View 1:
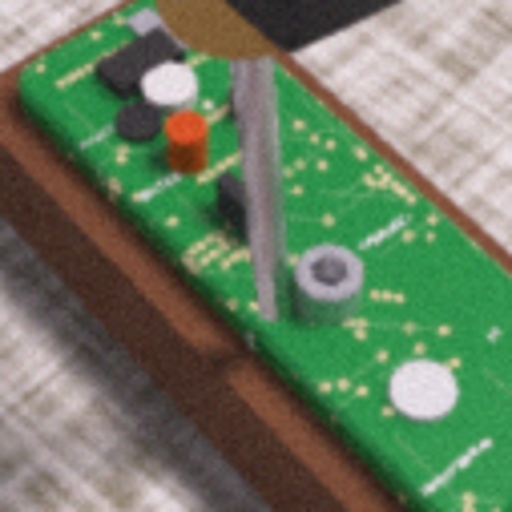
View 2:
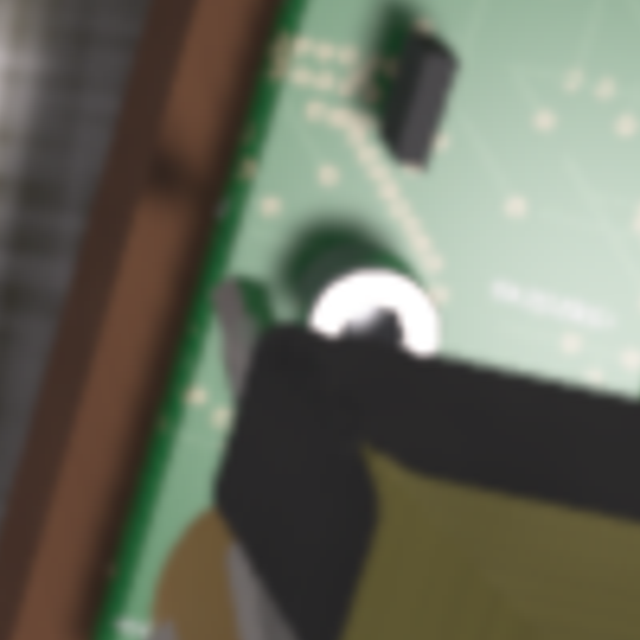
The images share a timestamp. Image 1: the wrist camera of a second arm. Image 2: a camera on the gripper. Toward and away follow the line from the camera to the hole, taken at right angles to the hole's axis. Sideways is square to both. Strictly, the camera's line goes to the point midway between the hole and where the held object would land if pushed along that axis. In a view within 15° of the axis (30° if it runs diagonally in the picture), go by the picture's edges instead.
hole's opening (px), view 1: (329, 270)
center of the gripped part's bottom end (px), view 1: (273, 308)
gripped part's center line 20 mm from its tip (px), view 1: (264, 206)
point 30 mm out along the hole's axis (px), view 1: (338, 101)
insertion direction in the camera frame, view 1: [0.00, 0.53, 0.85]
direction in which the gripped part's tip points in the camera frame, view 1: [0.05, 0.52, 0.85]
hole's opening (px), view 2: (374, 331)
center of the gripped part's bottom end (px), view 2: (242, 300)
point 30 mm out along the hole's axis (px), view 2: (468, 518)
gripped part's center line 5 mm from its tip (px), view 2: (248, 323)
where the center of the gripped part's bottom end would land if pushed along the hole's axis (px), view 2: (241, 299)
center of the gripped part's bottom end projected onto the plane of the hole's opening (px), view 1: (273, 309)

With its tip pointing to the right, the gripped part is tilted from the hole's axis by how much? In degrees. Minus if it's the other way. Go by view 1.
+3.0

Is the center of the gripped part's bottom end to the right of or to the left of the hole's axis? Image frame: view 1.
left

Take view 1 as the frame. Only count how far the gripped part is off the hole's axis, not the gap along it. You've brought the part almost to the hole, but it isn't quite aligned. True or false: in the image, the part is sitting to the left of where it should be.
True

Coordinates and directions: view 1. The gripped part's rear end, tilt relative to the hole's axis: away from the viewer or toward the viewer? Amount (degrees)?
toward, 1.2 deg

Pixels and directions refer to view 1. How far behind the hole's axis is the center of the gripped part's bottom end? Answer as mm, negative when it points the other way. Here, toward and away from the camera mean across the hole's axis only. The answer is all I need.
-5.8

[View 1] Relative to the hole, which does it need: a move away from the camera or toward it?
away

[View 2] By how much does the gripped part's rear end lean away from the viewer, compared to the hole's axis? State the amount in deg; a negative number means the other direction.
-2.7
